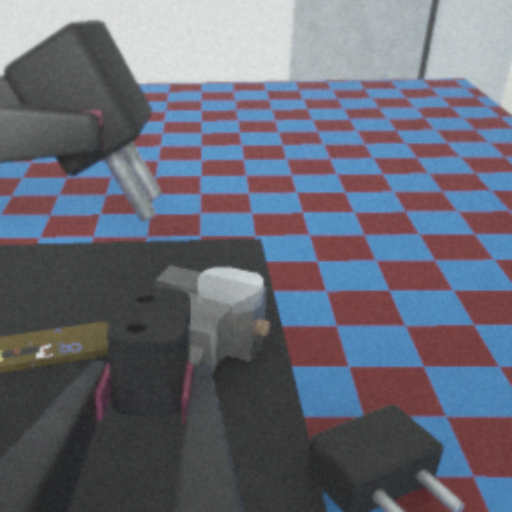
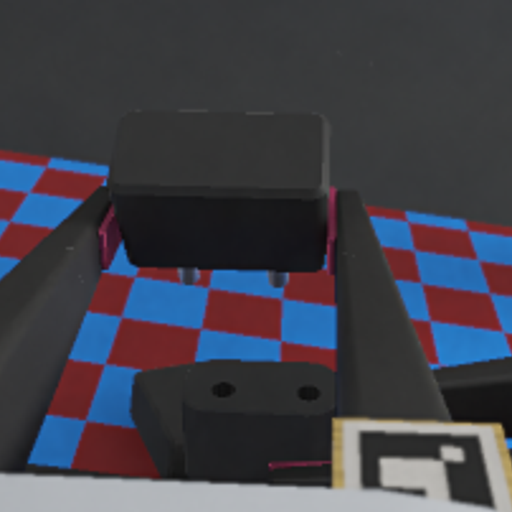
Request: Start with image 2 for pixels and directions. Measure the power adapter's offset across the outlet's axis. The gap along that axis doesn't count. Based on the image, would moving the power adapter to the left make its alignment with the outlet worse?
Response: Yes
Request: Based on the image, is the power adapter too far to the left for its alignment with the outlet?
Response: Yes
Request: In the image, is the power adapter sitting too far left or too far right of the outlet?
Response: Left
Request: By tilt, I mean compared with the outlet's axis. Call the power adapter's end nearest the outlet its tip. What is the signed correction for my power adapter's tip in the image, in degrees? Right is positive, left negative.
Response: -2°
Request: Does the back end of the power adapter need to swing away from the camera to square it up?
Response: Yes
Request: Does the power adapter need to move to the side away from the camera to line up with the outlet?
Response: No
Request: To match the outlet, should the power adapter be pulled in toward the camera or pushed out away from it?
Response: Pulled in
